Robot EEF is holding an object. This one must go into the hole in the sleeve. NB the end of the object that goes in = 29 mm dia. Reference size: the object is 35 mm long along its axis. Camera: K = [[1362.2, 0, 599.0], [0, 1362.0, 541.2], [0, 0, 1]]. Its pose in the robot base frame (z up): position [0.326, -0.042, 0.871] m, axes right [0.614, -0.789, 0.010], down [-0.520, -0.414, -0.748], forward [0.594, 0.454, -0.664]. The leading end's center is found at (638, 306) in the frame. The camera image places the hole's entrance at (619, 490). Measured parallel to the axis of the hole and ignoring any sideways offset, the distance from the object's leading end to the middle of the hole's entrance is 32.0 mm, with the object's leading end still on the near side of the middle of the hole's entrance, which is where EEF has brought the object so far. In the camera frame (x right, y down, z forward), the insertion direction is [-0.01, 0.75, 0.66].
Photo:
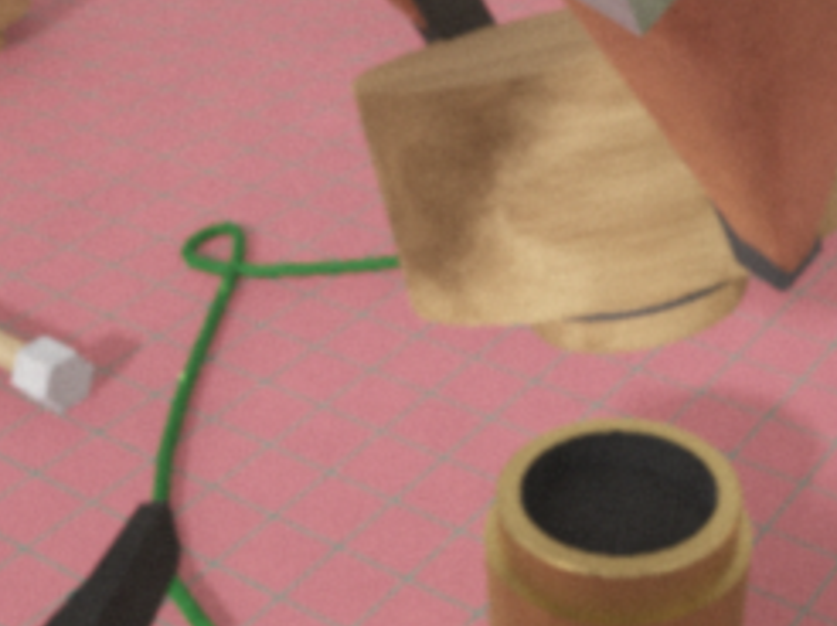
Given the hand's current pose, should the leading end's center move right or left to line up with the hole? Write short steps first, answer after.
Leading end at (638, 306), hole at (619, 490)
Gap along the axis ≈ 32.0 mm
Pushed straight in, it lands at (632, 496)
Its miss has a component of 13.7 px right
Scale that way ≈ 6.87 px/mm
Offset = 13.7 / 6.87 = 2.0 mm
Answer: Left

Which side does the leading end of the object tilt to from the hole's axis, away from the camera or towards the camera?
Towards

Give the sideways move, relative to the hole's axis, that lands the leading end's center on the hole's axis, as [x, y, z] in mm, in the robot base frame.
[-0.1, 2.4, 0.0]

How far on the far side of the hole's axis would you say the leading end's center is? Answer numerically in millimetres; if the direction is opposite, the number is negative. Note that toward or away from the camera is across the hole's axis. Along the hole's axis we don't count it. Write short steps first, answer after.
Leading end at (638, 306), hole at (619, 490)
Gap along the axis ≈ 32.0 mm
Pushed straight in, it lands at (632, 496)
Its miss has a component of 5.7 px towards the camera
Scale that way ≈ 4.38 px/mm
Offset = 5.7 / 4.38 = 1.3 mm
Answer: -1.3

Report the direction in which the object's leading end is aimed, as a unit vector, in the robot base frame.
[-0.01, -0.25, -0.97]

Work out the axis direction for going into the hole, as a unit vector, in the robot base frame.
[0.00, 0.00, -1.00]

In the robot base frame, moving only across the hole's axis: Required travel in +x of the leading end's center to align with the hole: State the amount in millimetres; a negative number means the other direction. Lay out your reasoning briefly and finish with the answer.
Move right ≈ -2.0 mm, along [0.59, -0.81, 0.00]
Move away from the camera ≈ 1.3 mm, along [0.81, 0.59, 0.00]
x: -2.0 × 0.59 + 1.3 × 0.81 = -0.1 mm
Answer: -0.1

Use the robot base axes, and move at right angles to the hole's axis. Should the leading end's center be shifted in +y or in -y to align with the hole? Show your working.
Move right ≈ -2.0 mm, along [0.59, -0.81, 0.00]
Move away from the camera ≈ 1.3 mm, along [0.81, 0.59, 0.00]
y: -2.0 × -0.81 + 1.3 × 0.59 = 2.4 mm
Answer: +y

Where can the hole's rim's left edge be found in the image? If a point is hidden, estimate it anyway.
(518, 487)

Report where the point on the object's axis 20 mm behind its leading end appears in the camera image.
(611, 154)

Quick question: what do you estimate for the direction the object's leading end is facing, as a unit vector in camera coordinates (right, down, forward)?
[0.18, 0.83, 0.52]
